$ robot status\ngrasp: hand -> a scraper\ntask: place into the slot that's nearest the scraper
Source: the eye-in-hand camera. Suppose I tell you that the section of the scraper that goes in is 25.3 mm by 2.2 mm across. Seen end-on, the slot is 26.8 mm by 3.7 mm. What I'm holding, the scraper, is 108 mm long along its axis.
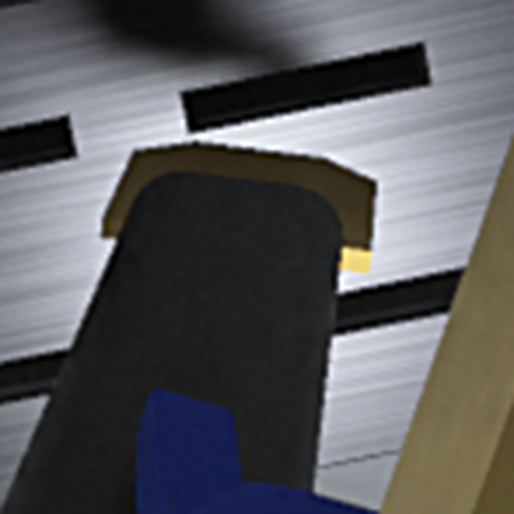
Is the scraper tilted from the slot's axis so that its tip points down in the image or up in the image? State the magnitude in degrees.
3° up
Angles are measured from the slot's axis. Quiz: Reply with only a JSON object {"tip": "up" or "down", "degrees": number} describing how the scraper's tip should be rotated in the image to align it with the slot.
{"tip": "down", "degrees": 3}
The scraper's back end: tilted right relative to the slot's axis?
No
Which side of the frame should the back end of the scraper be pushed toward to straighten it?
Right
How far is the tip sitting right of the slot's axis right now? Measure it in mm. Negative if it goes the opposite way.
-6.8
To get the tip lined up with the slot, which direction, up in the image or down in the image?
Up
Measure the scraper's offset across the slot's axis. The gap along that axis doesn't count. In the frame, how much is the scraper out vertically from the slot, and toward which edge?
3.4 mm, toward the bottom edge
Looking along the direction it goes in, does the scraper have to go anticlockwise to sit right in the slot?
Yes
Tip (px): (259, 153)
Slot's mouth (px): (305, 88)
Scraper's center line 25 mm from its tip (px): (240, 226)
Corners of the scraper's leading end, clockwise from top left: (196, 140), (324, 156), (323, 166), (195, 149)
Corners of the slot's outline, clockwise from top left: (187, 96), (418, 49), (424, 80), (193, 127)
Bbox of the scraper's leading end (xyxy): [195, 140, 324, 166]
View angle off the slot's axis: 13°
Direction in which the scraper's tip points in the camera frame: [0.12, -0.27, 0.95]
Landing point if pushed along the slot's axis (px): (246, 118)
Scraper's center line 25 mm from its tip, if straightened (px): (282, 212)
